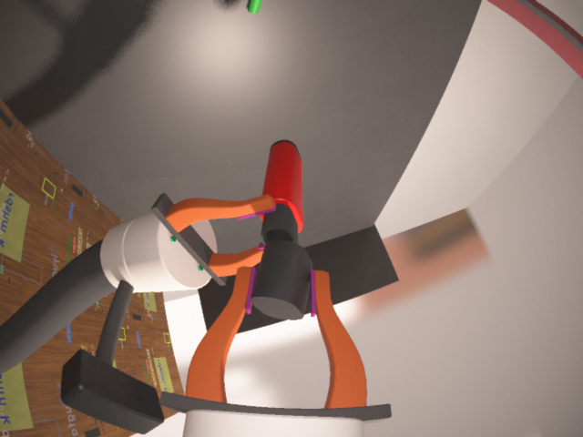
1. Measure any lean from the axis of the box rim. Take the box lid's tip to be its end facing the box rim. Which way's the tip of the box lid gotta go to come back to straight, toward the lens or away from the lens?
Away
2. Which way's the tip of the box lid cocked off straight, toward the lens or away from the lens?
Toward
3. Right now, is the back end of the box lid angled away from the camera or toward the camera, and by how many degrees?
Away from the camera, 11.0 degrees
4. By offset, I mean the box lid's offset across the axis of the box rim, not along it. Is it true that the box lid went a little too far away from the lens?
No
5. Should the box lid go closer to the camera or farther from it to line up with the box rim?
Farther
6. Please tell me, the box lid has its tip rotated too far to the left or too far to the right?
Too far to the right.
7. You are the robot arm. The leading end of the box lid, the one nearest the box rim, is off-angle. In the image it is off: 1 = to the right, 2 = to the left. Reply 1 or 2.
1
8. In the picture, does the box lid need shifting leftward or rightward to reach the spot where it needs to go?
It needs shifting leftward.
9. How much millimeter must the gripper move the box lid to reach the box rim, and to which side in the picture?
5.6 mm to the left
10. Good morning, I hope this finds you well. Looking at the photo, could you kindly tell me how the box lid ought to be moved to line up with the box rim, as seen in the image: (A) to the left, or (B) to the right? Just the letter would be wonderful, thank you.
A
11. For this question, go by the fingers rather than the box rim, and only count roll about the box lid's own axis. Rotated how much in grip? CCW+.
+22.1°
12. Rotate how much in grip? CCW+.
-22.1°
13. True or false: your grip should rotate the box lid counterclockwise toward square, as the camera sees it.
False
